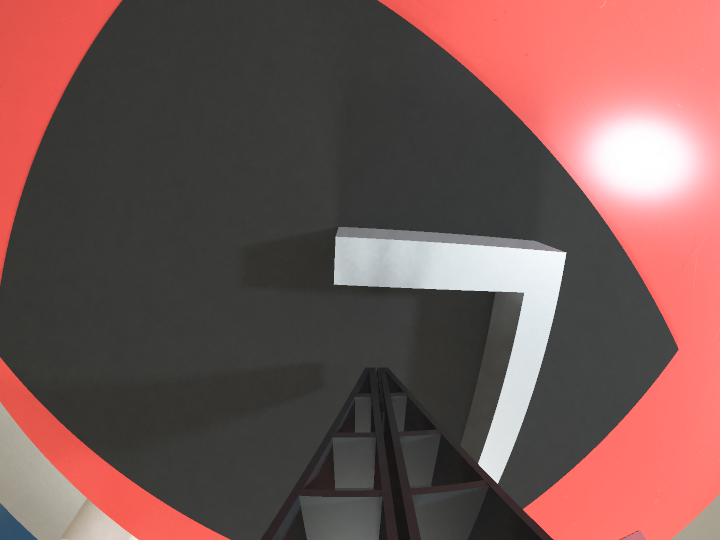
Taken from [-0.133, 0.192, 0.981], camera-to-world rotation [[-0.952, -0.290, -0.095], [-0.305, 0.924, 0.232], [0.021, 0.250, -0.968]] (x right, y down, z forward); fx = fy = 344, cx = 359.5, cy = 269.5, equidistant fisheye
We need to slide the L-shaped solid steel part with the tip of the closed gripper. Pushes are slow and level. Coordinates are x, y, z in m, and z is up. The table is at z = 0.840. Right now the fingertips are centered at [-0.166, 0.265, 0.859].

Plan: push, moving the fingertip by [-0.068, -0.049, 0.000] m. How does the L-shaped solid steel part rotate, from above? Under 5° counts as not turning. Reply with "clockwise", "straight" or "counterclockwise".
straight
